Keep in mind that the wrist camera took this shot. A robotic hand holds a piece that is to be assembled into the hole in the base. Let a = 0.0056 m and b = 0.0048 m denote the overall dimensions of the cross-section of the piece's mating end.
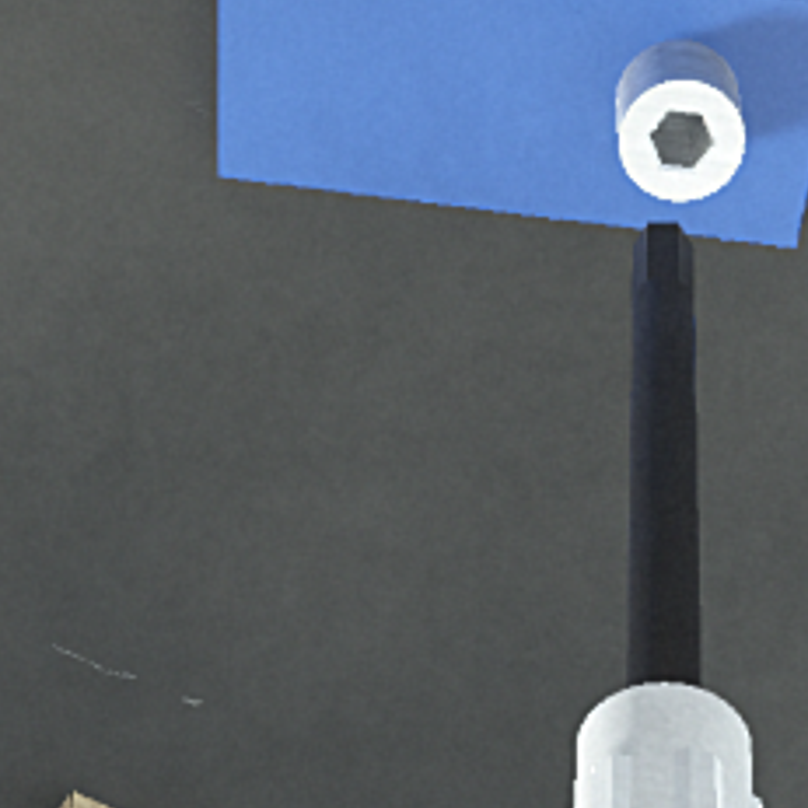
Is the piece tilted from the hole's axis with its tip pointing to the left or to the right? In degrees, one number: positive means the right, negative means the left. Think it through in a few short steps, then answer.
Tip at (663, 245)
50 mm back along its center line: (663, 593)
If it were straight, that would be at (694, 602)
The difference has a component of 29.2 px to the left
At about 13.0 px/mm, that's 29.2 / 13.0 = 2.2 mm
Its tail end leans asin(2.2 / 50) = 3° that way, so its tip points to the right
=> 3
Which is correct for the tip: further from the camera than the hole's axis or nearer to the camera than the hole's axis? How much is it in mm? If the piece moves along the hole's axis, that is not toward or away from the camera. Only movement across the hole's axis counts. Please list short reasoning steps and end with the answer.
Tip at (663, 245), hole at (681, 141)
Gap along the axis ≈ 16.3 mm
Pushed straight in, it lands at (655, 151)
Its miss has a component of 6.7 px further from the camera
Scale that way ≈ 10.01 px/mm
Offset = 6.7 / 10.01 = 0.7 mm
=> further, 0.7 mm
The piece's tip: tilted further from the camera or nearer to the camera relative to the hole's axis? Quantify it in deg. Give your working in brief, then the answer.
If it were straight, the piece would be seen about 31° from end-on
It's seen about 30° from end-on
Its tail end leans 31 - 30 = 1° nearer to the camera, so its tip points further from the camera
=> further, 1°
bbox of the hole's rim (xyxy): [651, 113, 712, 169]
